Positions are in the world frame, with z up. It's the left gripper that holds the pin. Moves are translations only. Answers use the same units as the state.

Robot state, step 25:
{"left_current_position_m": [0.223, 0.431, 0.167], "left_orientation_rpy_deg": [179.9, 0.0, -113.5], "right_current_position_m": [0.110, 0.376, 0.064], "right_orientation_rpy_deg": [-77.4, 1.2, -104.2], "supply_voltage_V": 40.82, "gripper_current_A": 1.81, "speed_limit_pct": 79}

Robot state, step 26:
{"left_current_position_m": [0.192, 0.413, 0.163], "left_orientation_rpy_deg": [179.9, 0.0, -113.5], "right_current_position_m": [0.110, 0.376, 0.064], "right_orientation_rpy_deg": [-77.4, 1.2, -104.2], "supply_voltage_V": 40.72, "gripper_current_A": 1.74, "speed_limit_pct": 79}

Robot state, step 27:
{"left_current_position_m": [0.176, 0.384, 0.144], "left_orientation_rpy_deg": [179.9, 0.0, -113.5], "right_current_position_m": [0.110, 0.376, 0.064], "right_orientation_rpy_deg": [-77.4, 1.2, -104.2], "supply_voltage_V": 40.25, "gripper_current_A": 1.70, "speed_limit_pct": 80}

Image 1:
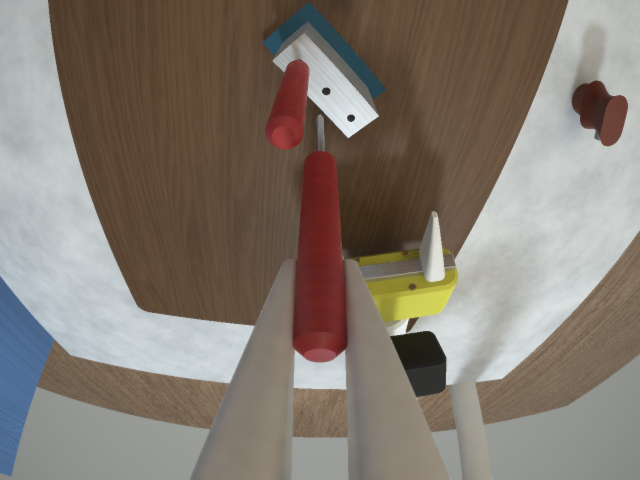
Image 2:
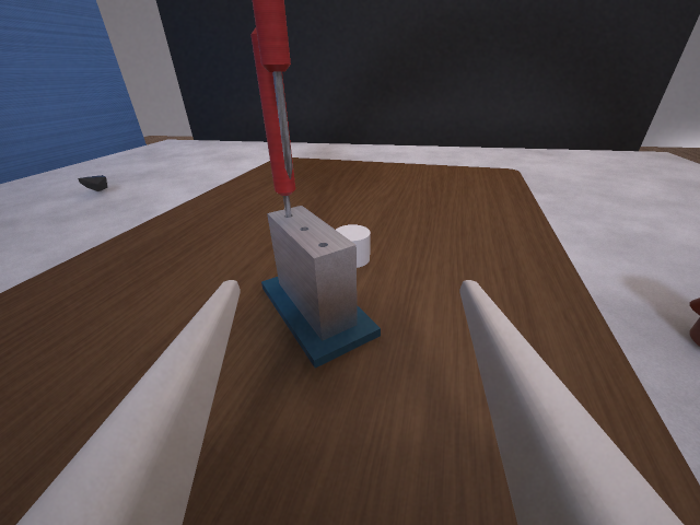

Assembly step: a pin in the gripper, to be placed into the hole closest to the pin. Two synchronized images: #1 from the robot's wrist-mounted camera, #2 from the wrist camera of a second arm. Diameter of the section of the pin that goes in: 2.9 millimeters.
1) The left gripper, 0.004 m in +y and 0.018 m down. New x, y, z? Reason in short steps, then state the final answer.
Now at [0.176, 0.384, 0.144]
Move by [0.000, 0.004, -0.018]
x: 0.176 + 0.000 = 0.176
y: 0.384 + 0.004 = 0.388
z: 0.144 - 0.018 = 0.126
Final answer: [0.176, 0.388, 0.126]

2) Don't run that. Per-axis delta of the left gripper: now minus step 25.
[-0.047, -0.047, -0.023]
